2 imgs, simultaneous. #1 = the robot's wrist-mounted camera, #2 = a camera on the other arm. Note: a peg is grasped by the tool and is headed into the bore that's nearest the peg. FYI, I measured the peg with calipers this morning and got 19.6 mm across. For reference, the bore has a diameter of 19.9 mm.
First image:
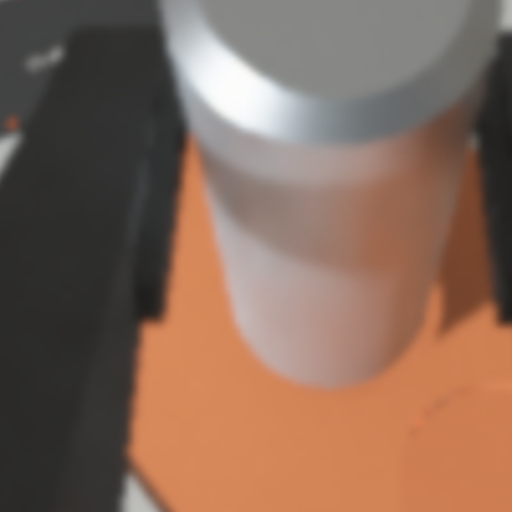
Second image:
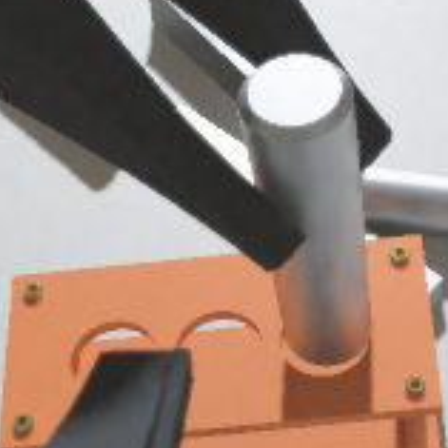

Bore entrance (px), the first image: (344, 297)
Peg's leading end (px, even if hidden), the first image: (330, 294)
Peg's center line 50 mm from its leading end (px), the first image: (332, 124)
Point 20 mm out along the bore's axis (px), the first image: (346, 244)
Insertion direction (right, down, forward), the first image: [0.00, 0.35, 0.94]
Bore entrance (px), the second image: (324, 337)
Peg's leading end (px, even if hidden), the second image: (328, 333)
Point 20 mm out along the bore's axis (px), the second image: (316, 285)
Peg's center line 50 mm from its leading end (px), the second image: (308, 188)
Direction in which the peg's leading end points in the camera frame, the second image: [0.07, 0.48, 0.87]
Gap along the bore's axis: 0.000 m
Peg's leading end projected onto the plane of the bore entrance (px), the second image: (328, 333)
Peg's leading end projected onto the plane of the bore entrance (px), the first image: (330, 295)
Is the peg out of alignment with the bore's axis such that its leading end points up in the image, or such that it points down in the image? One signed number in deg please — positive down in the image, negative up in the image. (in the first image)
0.5
